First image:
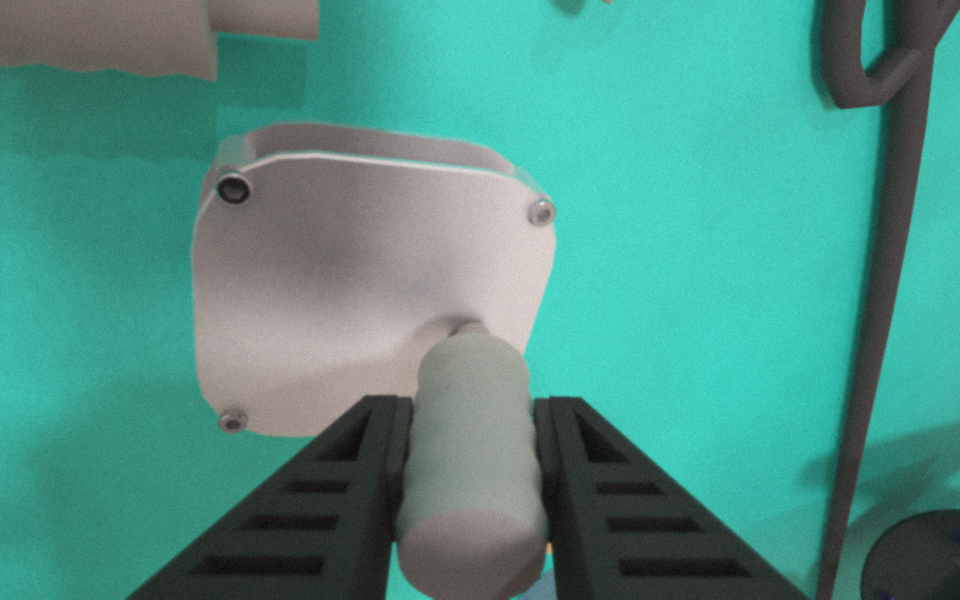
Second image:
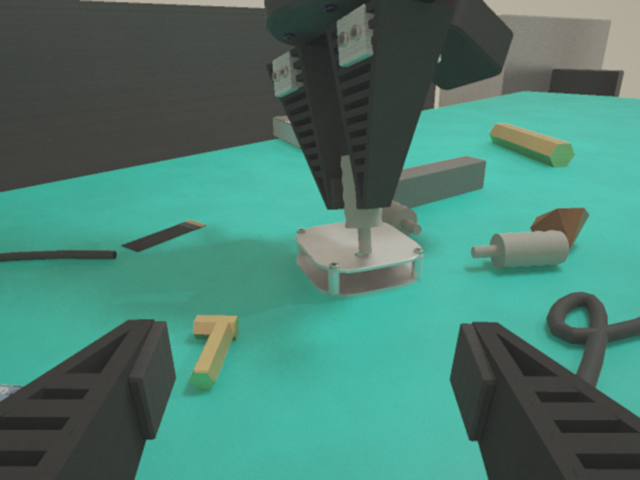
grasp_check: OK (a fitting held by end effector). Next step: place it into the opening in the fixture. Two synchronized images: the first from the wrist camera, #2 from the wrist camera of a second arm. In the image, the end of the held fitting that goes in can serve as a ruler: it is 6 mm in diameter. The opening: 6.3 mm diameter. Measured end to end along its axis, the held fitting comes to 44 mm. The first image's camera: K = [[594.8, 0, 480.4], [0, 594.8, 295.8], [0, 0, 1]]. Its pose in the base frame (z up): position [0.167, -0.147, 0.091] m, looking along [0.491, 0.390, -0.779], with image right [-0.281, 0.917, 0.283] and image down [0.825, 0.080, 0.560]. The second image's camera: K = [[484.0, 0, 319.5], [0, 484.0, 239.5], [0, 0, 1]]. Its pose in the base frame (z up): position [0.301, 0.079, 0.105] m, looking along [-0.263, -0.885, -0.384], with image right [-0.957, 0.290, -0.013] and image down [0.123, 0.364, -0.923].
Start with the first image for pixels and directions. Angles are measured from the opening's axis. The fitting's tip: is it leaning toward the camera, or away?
away
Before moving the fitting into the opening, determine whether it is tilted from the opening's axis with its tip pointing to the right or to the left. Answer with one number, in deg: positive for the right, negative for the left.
+13
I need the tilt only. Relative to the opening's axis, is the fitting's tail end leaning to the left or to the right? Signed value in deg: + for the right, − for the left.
-13
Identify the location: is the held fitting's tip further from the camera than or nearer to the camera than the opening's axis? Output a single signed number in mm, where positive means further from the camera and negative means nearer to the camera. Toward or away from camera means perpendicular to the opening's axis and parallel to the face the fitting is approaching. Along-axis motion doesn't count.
-0.6
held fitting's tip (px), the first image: (473, 336)
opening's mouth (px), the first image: (463, 339)
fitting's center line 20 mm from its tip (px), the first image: (473, 413)
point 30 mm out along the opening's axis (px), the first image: (521, 477)
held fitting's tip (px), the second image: (365, 253)
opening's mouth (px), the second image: (361, 254)
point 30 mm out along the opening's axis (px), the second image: (362, 191)
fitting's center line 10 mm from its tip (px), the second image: (364, 231)
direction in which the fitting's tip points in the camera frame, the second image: [0.07, 0.99, 0.09]
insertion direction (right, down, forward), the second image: [0.01, 0.92, 0.38]
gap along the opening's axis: 1.0 mm
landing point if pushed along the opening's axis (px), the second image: (365, 255)
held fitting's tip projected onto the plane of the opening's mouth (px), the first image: (472, 333)
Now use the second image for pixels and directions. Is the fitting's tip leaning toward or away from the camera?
It's leaning toward the camera.
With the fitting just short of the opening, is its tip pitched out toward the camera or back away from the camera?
Out toward the camera
